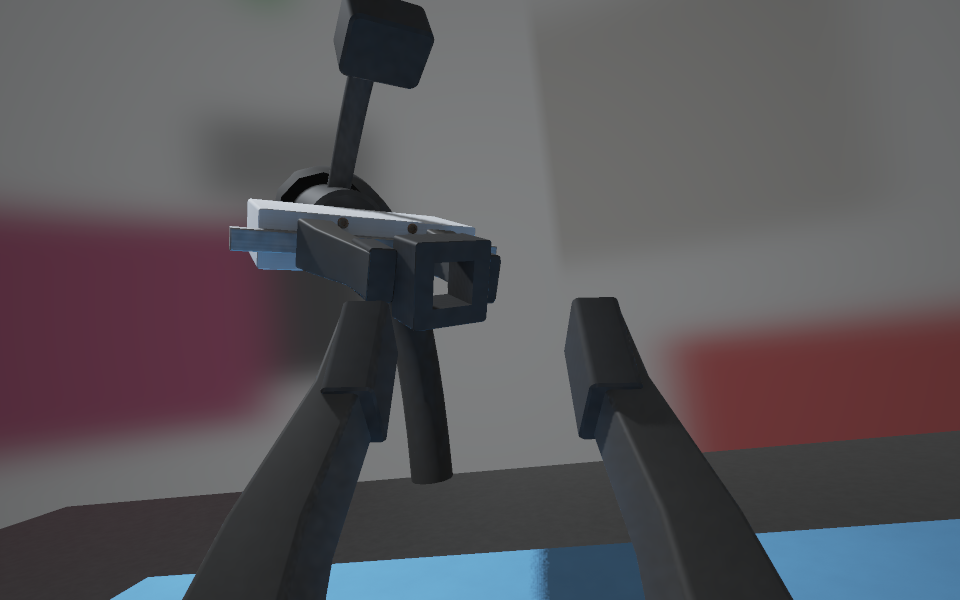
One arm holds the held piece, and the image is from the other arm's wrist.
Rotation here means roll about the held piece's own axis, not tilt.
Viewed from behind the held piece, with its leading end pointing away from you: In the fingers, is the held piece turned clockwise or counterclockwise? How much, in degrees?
clockwise, 5 degrees
